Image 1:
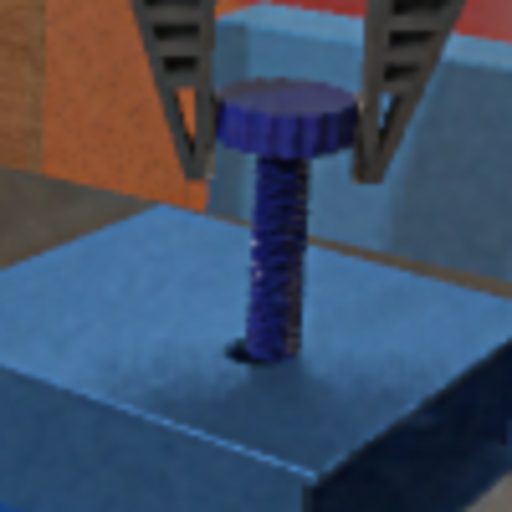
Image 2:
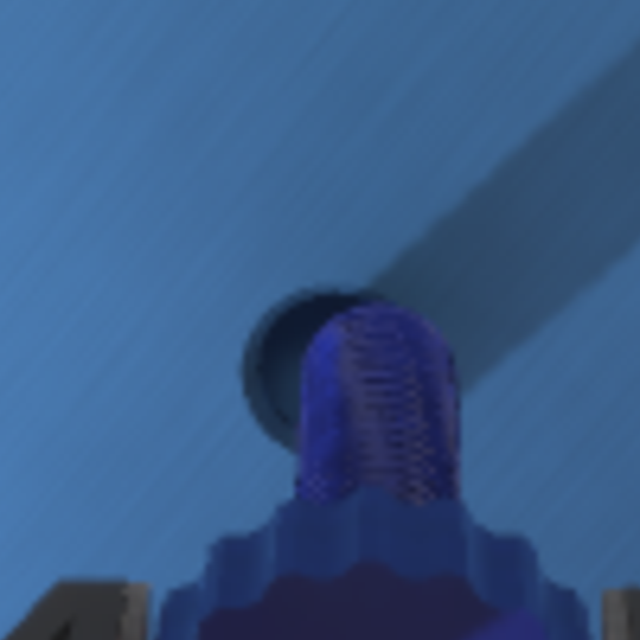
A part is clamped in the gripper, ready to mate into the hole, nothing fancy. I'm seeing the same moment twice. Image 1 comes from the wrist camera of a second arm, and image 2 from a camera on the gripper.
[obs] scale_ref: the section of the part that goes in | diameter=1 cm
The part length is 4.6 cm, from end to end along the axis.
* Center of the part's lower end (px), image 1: (273, 349)
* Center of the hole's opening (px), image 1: (257, 350)
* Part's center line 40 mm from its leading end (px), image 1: (284, 130)
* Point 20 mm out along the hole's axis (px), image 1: (262, 242)
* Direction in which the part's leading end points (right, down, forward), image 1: [-0.05, 0.98, 0.21]
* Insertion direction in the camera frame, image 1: [-0.05, 0.98, 0.21]
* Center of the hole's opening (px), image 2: (336, 374)
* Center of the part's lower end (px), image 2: (380, 372)
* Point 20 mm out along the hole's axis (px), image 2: (328, 527)
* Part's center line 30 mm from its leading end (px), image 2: (376, 618)
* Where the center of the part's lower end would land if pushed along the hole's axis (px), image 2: (380, 371)
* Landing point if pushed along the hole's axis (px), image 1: (273, 350)
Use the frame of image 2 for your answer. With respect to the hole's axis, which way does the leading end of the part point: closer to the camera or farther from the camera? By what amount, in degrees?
0°
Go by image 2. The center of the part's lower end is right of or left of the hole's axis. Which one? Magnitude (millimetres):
Right, 2.8 mm
